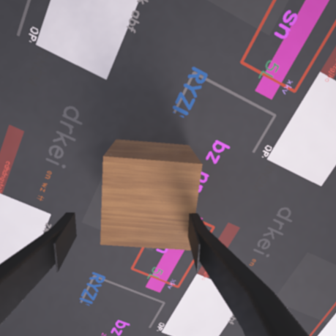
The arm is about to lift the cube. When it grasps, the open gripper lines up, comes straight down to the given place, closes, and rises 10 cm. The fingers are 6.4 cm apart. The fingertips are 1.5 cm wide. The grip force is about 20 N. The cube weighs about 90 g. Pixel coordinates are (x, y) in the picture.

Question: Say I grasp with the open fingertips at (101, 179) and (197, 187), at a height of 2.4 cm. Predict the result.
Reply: It's held firmly, and lifts cleanly.
